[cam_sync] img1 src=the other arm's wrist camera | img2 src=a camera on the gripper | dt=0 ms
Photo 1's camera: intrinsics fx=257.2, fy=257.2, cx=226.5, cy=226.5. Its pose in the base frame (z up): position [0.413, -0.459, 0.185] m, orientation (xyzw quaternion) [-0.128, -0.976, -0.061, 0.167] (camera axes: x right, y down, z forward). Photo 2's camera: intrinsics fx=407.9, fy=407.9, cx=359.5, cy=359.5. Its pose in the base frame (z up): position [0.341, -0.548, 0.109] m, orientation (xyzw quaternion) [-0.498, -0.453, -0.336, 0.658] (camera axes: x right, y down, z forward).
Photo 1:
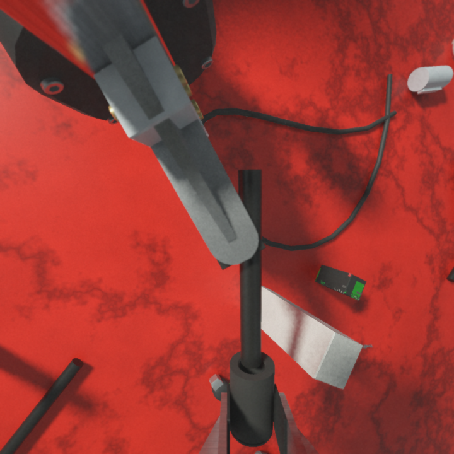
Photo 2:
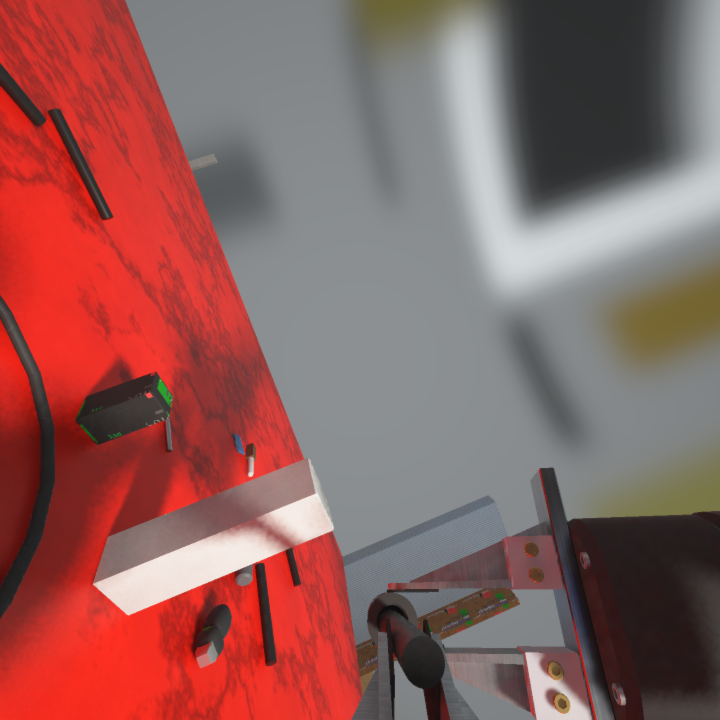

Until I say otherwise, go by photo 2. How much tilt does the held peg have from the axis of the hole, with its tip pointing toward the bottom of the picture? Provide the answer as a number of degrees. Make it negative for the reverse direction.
-1

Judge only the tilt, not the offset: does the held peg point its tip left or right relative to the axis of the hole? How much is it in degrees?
left, 2 degrees
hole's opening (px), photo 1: (252, 363)
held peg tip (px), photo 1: (250, 361)
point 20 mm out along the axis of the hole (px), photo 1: (252, 314)
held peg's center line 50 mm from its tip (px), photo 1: (250, 231)
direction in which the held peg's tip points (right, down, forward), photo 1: [0.02, 0.98, 0.20]
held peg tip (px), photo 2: (390, 623)
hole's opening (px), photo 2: (392, 621)
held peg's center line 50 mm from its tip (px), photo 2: (409, 645)
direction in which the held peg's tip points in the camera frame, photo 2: [-0.02, 0.47, 0.88]
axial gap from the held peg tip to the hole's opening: 0.7 mm
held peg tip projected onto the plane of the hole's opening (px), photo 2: (390, 623)
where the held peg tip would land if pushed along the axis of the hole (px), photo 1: (250, 362)
